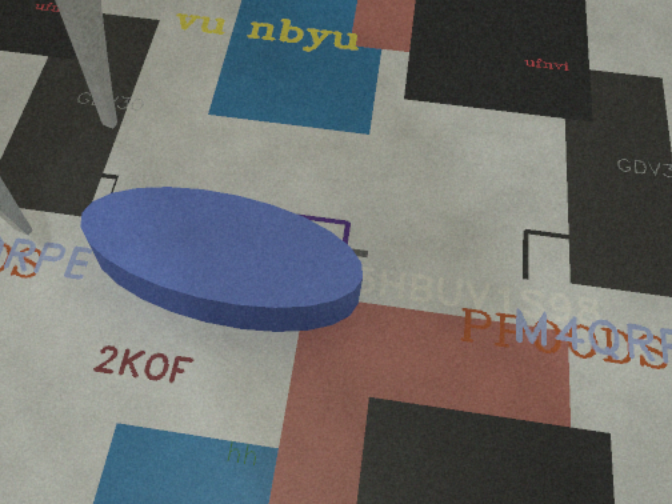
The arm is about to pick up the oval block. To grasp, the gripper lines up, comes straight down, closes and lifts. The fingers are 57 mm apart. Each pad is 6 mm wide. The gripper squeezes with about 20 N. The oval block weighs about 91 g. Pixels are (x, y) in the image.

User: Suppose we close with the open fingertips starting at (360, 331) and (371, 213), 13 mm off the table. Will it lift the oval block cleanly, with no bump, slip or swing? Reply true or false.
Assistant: false
